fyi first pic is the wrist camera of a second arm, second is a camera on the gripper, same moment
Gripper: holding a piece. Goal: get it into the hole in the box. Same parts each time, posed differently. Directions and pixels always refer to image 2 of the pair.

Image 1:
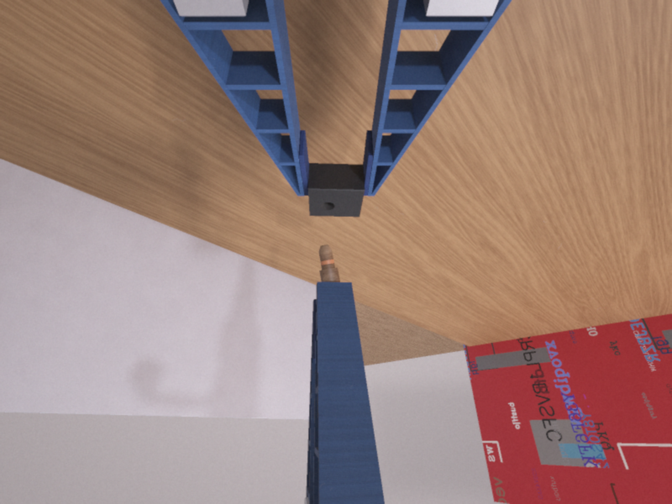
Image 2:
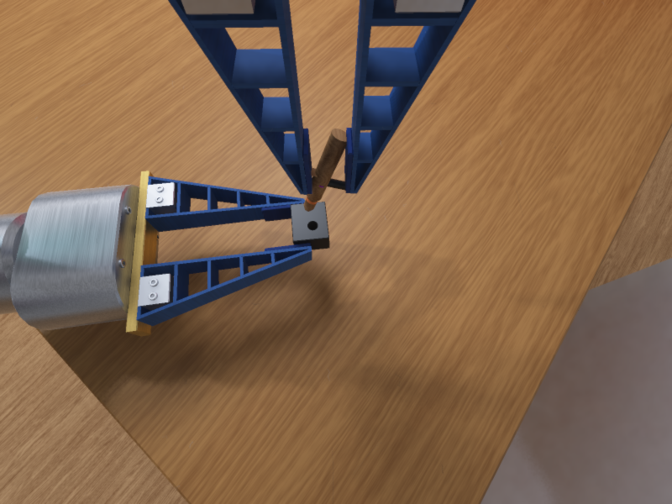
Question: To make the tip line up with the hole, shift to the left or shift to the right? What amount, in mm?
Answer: 1.6 mm right

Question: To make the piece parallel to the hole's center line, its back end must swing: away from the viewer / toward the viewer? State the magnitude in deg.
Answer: 11 degrees toward

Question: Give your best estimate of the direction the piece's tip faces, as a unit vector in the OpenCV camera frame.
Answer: [-0.36, 0.56, 0.74]

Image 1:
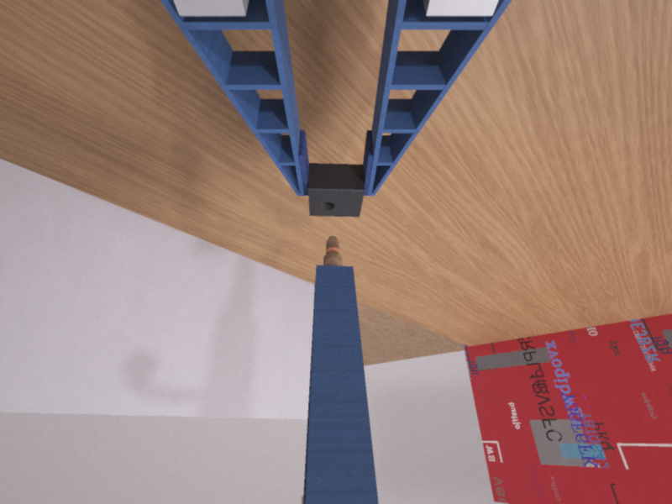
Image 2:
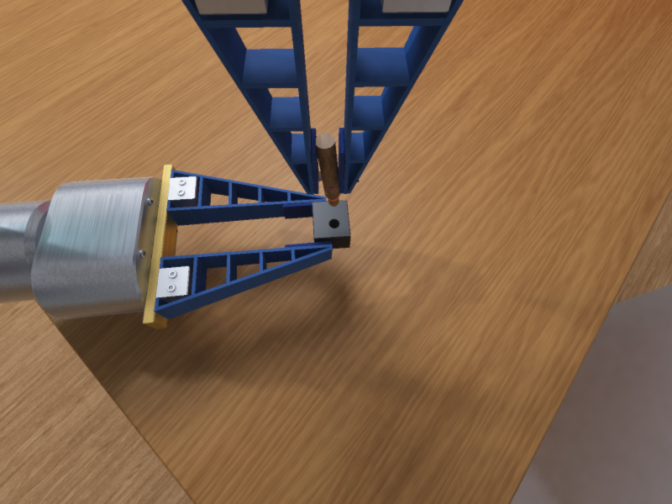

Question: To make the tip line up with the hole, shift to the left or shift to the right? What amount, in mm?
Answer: 0.0 mm

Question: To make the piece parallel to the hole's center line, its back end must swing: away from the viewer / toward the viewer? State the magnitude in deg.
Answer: 0 degrees

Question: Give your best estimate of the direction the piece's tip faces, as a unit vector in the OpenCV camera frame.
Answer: [0.07, 0.41, 0.91]

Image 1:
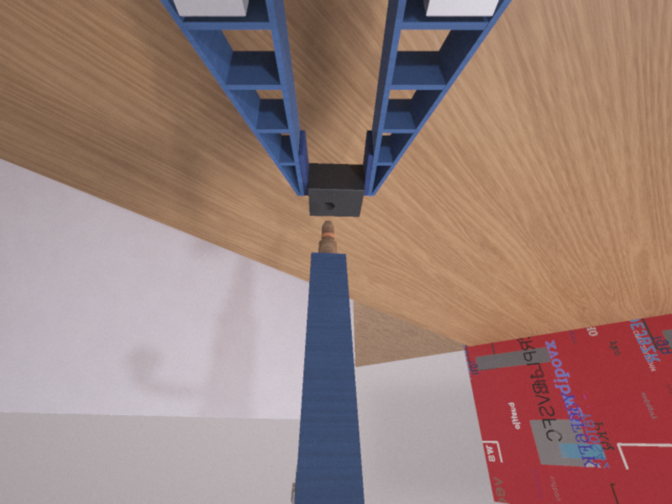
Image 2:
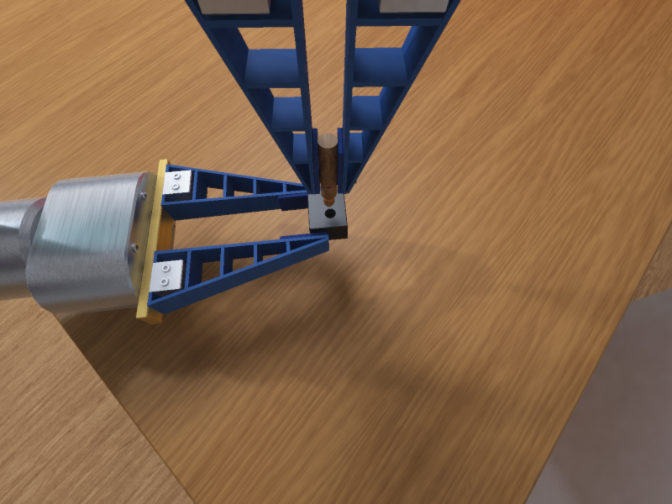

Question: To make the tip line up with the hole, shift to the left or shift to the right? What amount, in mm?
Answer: 0.1 mm right

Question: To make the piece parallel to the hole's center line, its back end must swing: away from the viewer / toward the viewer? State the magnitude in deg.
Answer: 0 degrees

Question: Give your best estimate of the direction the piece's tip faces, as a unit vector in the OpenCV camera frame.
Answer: [-0.01, 0.42, 0.91]

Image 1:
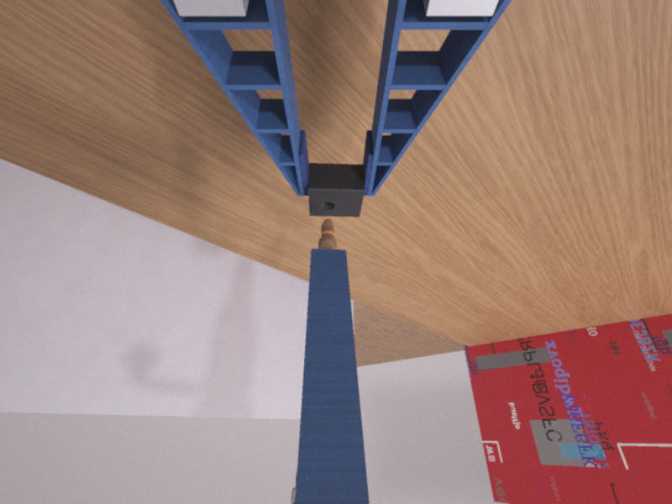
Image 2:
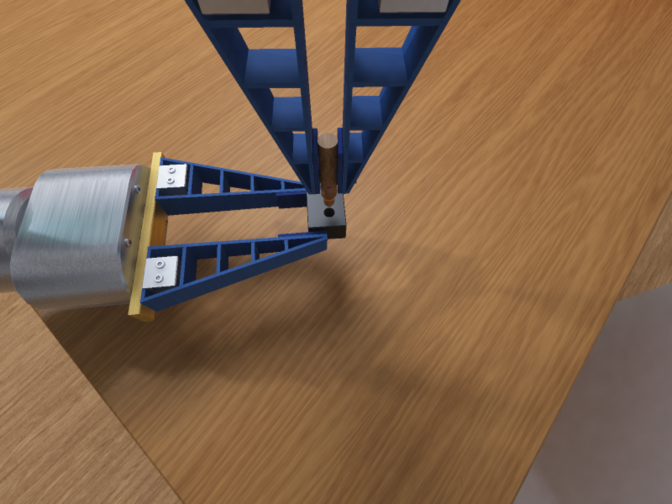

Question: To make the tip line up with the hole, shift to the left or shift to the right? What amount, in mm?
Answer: 0.0 mm

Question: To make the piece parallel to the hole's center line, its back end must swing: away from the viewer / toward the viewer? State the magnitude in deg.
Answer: 0 degrees

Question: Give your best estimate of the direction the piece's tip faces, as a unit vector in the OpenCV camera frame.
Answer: [-0.01, 0.42, 0.91]

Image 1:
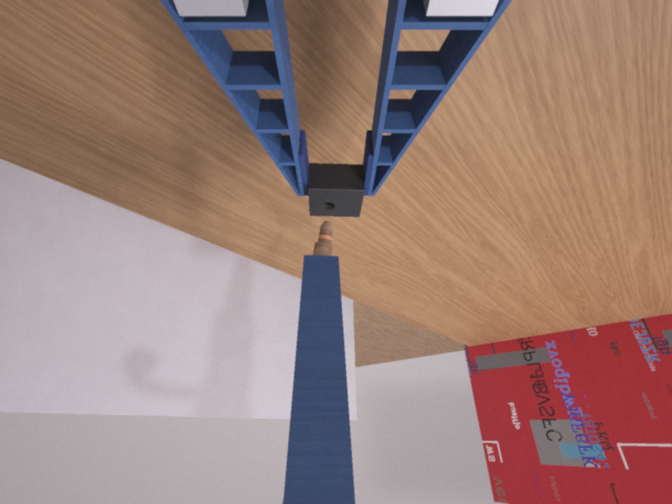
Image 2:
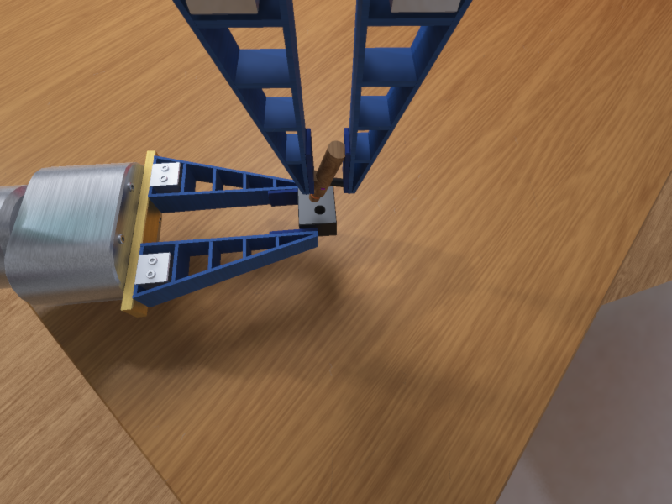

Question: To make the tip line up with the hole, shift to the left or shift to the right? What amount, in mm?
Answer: 3.3 mm right

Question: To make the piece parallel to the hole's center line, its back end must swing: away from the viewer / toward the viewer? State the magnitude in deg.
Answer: 9 degrees away

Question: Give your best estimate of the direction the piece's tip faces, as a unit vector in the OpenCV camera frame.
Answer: [-0.28, 0.28, 0.92]

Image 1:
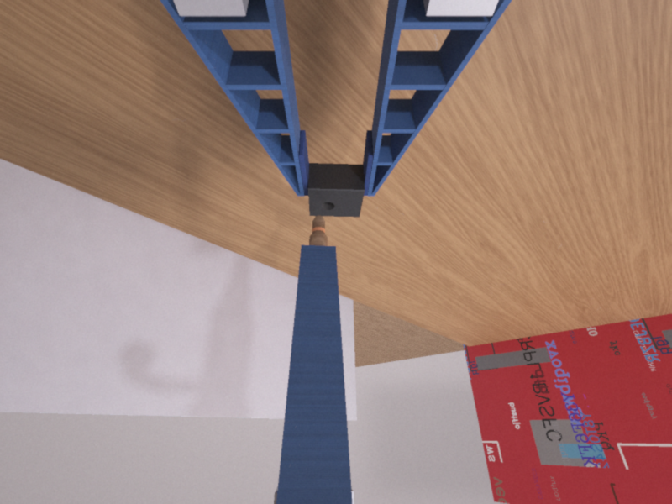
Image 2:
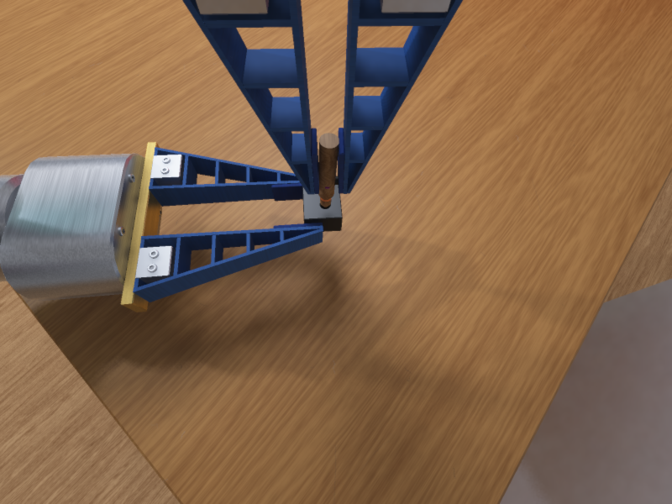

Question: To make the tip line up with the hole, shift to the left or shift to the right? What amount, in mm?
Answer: 0.1 mm left

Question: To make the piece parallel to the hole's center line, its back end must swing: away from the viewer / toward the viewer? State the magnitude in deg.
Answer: 0 degrees

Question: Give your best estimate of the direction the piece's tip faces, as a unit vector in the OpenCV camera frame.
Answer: [-0.06, 0.42, 0.91]
